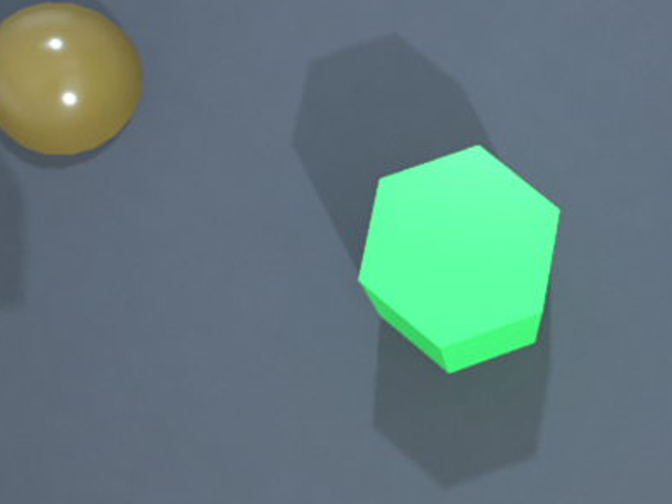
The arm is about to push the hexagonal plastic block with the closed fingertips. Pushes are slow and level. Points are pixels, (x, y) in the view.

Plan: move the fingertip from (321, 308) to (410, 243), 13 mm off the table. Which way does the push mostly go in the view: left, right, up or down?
right

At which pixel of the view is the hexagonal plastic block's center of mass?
(462, 266)

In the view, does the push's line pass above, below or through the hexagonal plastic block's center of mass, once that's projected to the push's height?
Above it

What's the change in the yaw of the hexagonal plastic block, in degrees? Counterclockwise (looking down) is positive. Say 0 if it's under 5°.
-21
